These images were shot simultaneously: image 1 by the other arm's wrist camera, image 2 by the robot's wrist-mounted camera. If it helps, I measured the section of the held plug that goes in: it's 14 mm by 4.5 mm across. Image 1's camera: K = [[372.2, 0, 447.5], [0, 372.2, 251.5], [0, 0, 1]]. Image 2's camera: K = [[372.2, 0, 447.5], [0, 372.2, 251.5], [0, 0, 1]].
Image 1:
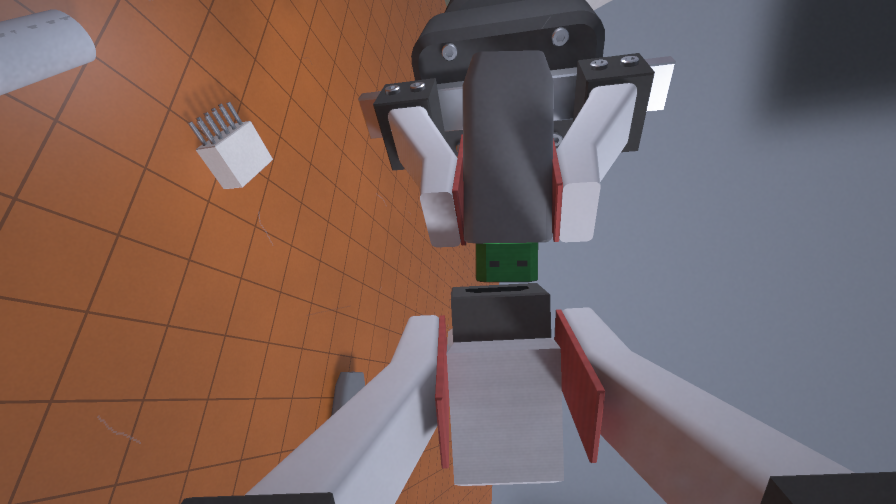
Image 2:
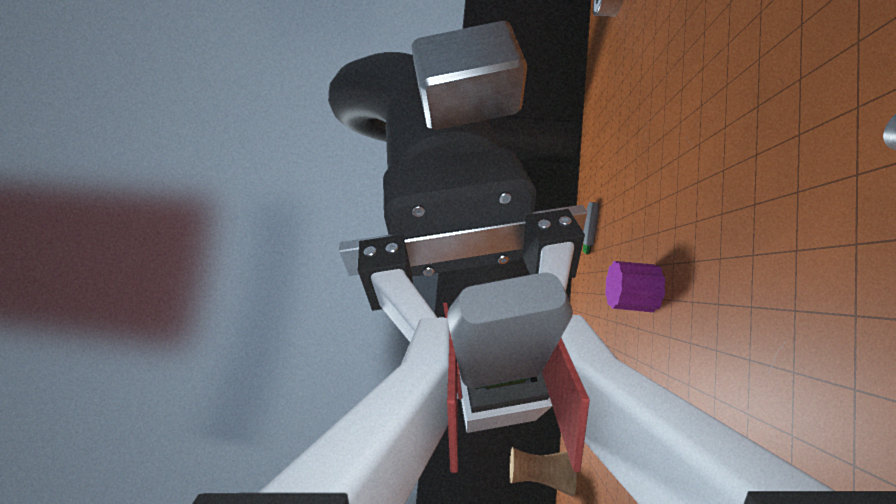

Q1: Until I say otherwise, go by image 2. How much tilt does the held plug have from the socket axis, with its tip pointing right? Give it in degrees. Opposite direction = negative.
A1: 2
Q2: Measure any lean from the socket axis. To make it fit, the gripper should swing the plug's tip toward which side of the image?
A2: Left
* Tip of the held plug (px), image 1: [506, 280]
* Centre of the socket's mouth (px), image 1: [497, 289]
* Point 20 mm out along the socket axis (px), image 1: [493, 202]
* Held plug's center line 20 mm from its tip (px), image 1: [507, 192]
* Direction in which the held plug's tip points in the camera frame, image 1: [0.01, 0.99, 0.10]
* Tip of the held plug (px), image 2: [499, 375]
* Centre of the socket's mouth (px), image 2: [507, 376]
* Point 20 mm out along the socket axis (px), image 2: [516, 354]
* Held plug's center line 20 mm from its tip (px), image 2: [503, 353]
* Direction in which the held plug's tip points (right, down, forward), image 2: [0.08, 0.51, 0.85]
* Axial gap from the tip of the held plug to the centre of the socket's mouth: 1.9 mm
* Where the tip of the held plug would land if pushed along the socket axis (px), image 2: [499, 377]
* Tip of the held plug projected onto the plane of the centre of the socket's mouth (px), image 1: [507, 289]
